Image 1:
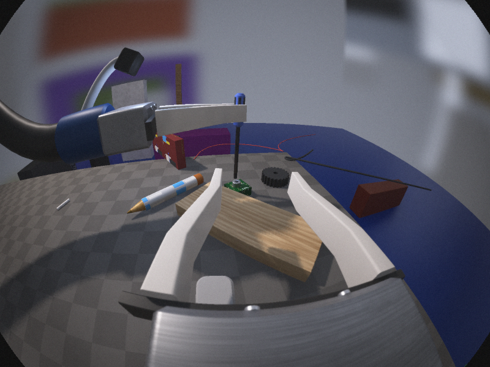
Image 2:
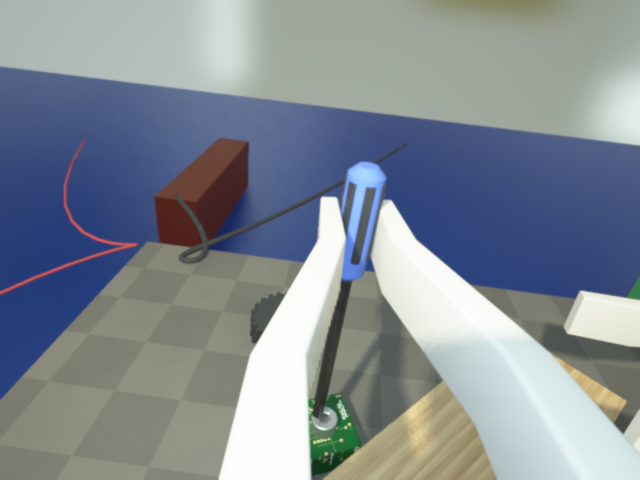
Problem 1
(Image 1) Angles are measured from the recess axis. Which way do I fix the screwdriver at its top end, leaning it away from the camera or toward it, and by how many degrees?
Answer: Away from the camera, 2°
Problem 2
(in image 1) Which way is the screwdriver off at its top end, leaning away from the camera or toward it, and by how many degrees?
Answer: Toward the camera, 2°
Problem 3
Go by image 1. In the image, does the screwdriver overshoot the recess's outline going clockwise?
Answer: Yes.
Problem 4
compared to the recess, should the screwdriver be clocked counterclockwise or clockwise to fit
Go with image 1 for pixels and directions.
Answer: counterclockwise
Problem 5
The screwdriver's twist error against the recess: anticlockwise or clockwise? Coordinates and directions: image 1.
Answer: The twist error is clockwise.
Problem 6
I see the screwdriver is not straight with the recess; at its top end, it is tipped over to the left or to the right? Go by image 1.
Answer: It is tipped to the right.
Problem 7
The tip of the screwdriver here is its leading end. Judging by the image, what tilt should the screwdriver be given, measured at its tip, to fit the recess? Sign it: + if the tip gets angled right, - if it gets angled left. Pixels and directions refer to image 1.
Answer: 2°
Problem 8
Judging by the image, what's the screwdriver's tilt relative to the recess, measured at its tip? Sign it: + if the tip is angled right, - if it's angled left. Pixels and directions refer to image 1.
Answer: -2°
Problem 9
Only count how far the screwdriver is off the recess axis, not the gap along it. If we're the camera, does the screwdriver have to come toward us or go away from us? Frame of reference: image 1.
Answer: toward us
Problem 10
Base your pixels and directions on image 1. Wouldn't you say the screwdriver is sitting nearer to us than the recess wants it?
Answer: No
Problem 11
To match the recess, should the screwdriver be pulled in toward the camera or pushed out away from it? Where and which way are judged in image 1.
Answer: Pulled in
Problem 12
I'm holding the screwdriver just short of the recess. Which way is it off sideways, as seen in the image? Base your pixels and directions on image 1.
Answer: Left.
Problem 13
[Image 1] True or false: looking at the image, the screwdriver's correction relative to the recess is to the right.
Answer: True
